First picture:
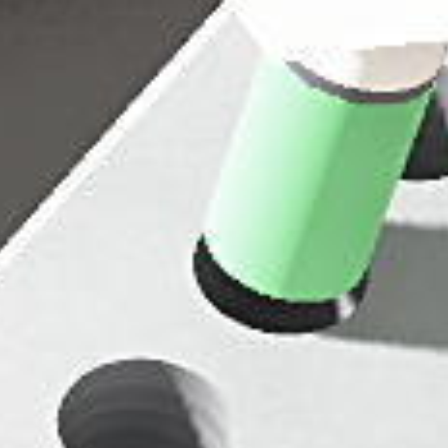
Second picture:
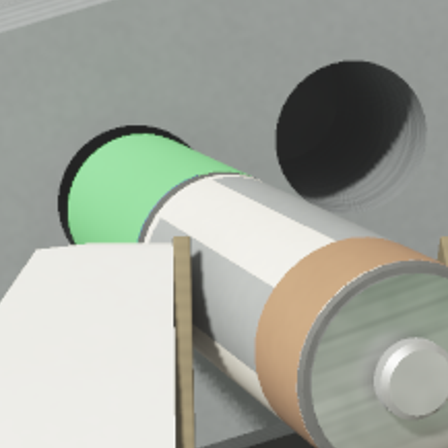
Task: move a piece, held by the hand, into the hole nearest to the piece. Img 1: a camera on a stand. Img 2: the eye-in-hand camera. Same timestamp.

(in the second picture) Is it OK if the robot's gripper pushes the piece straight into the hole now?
No. Tilt the piece's back end 10 degrees left, pivoting on its tip. Then push it straight in.
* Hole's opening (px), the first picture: (280, 268)
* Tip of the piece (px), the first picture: (284, 248)
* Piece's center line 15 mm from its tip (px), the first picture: (345, 77)
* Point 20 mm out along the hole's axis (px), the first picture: (317, 59)
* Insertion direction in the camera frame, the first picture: [0.03, 0.66, 0.75]
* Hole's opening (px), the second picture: (135, 202)
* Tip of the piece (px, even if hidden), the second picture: (138, 206)
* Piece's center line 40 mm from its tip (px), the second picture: (372, 352)
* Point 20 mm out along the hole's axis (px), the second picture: (169, 255)
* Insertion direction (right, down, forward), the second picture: [-0.11, -0.21, 0.97]
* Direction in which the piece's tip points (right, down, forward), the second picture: [-0.29, -0.22, 0.93]
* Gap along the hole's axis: 2 mm
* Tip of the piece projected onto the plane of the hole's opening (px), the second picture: (135, 202)
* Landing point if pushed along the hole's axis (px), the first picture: (280, 268)
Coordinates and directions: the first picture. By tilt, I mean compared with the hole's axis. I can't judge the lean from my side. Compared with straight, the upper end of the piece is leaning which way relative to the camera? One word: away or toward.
away
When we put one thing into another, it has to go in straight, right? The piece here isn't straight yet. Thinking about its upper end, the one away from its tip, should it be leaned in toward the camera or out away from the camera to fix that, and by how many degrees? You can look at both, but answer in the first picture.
In toward the camera, 7 degrees.
